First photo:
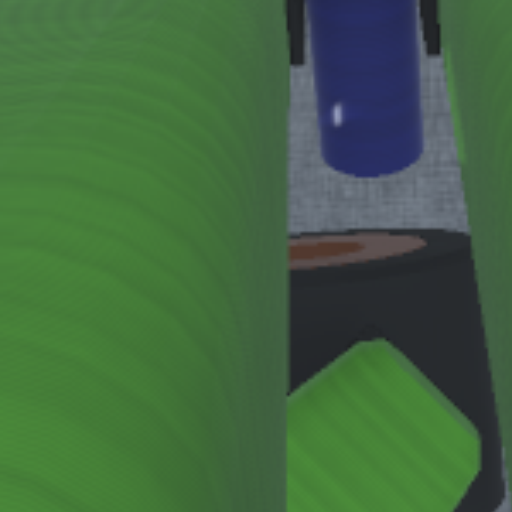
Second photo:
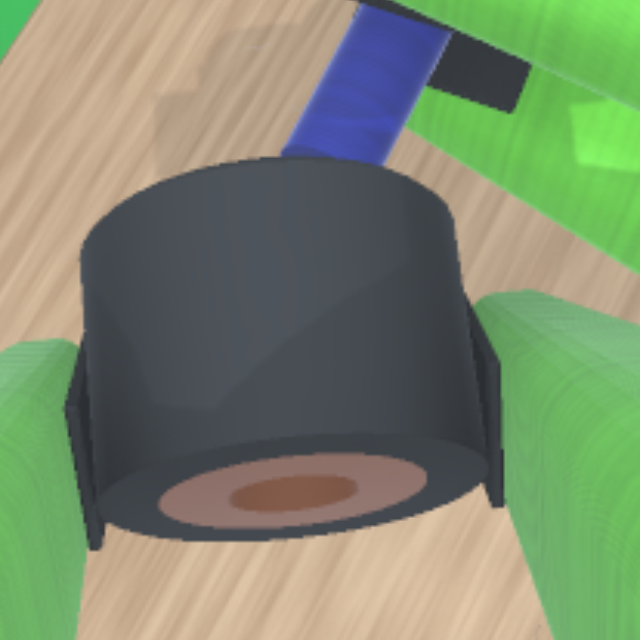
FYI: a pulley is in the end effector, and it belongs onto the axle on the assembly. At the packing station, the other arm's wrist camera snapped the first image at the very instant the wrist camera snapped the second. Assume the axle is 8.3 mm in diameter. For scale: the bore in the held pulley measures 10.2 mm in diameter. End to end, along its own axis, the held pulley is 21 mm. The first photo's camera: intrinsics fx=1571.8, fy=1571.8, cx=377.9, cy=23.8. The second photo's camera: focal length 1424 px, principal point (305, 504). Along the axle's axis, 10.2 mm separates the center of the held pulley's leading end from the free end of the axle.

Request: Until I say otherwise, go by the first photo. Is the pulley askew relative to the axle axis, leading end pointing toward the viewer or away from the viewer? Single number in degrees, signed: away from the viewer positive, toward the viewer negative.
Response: +32
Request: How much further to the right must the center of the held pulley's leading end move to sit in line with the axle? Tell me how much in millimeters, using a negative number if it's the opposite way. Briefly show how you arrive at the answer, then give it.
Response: Leading end at (306, 251), axle at (372, 146)
Gap along the axis ≈ 10.2 mm
Pushed straight on, it lands at (295, 151)
Its miss has a component of 76.6 px to the left
Scale that way ≈ 12.56 px/mm
Offset = 76.6 / 12.56 = 6.1 mm
Answer: +6.1
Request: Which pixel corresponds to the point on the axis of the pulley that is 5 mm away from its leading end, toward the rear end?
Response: (311, 311)
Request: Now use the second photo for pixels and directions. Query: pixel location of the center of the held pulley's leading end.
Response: (267, 243)
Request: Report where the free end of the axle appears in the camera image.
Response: (323, 175)
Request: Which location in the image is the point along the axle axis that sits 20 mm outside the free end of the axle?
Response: (218, 374)
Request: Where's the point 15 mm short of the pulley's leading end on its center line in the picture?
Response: (286, 421)
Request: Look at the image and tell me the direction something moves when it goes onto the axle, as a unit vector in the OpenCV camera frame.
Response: [0.43, -0.87, 0.22]
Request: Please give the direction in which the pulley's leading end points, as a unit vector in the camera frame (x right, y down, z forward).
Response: [-0.10, -0.96, 0.25]
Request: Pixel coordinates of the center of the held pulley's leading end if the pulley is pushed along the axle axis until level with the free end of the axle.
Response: (322, 139)
